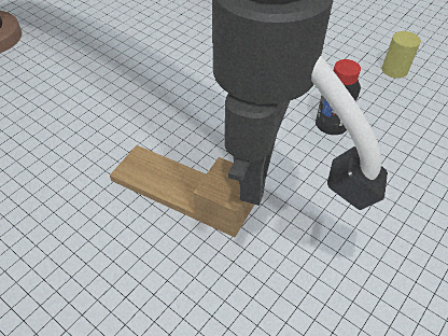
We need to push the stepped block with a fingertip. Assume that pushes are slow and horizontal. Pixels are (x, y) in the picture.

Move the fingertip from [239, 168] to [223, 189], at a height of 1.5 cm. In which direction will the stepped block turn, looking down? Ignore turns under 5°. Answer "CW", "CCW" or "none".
CW
